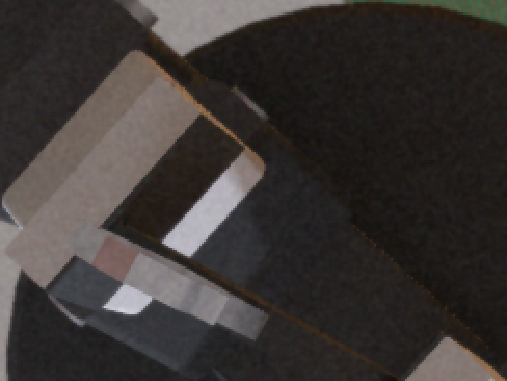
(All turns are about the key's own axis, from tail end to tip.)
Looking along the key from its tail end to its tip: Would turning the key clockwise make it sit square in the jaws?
no

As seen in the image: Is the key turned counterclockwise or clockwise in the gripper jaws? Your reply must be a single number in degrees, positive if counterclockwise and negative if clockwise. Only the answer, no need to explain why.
13

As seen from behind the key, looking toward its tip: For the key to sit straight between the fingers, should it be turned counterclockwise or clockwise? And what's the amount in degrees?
counterclockwise, 13 degrees
